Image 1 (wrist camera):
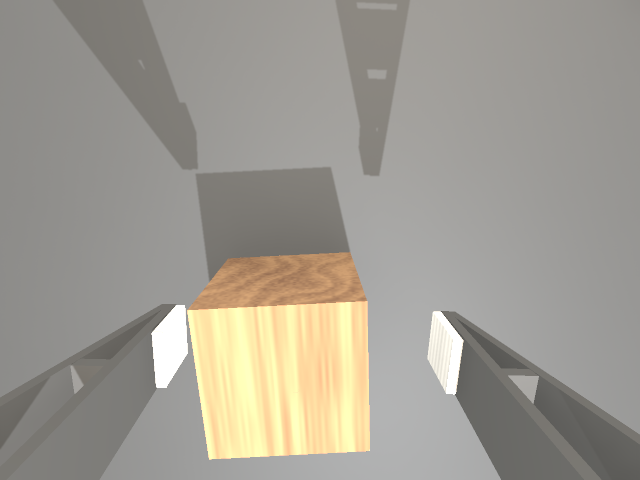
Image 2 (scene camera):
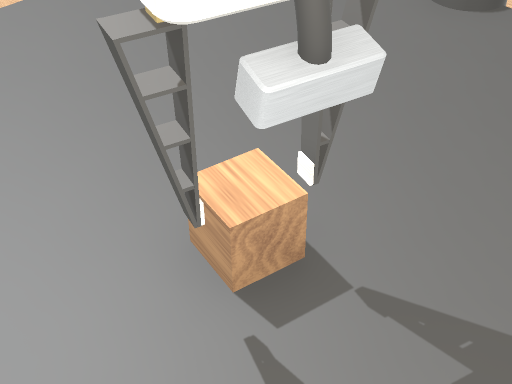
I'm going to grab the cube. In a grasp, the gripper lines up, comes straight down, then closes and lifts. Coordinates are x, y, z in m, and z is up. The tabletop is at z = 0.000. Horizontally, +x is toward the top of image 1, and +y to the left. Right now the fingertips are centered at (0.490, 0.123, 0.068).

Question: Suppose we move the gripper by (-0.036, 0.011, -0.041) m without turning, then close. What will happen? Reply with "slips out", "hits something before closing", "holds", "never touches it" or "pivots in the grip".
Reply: holds
